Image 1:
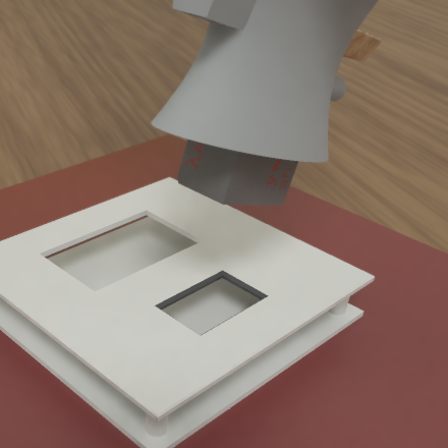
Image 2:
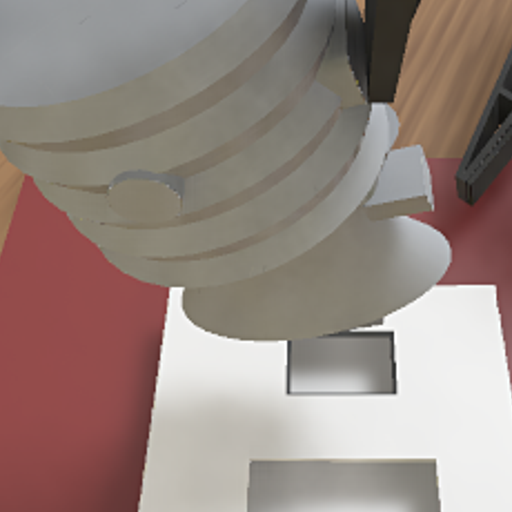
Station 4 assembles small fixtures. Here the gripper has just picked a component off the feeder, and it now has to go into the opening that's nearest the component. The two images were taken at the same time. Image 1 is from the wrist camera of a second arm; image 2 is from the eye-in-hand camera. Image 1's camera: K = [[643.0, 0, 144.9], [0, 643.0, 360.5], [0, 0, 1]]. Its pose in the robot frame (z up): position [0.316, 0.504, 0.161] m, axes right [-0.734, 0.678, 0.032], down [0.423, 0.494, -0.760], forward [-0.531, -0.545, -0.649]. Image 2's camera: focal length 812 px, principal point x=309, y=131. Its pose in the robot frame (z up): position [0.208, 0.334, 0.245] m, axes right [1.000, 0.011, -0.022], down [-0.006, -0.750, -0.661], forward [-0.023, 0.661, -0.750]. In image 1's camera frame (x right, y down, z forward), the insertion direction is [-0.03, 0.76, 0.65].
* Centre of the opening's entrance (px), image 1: x=212, y=300
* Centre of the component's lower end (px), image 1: x=230, y=194
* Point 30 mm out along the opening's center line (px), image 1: x=225, y=190
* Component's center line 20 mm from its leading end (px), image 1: x=260, y=103
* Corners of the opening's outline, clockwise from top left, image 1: x=159, y=305, x=222, y=272, x=263, y=295, x=200, y=332
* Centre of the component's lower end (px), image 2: x=329, y=304
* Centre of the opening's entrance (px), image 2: x=341, y=361
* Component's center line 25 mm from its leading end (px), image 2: x=286, y=241
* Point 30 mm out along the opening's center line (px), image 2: x=342, y=296
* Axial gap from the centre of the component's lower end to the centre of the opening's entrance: 27.9 mm
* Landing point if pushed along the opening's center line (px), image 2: x=329, y=364
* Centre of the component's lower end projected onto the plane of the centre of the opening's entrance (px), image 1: x=217, y=295

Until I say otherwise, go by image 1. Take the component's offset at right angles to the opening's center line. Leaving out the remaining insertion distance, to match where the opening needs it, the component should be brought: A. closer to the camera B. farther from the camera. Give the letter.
A

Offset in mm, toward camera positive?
-2.5 mm

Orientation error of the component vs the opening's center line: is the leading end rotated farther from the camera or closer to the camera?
Closer

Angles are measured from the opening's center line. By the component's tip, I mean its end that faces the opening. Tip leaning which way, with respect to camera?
Toward the camera.

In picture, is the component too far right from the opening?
Yes

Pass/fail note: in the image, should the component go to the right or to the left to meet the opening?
To the left

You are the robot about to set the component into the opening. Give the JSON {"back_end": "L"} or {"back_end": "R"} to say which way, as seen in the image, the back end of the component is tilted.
{"back_end": "R"}
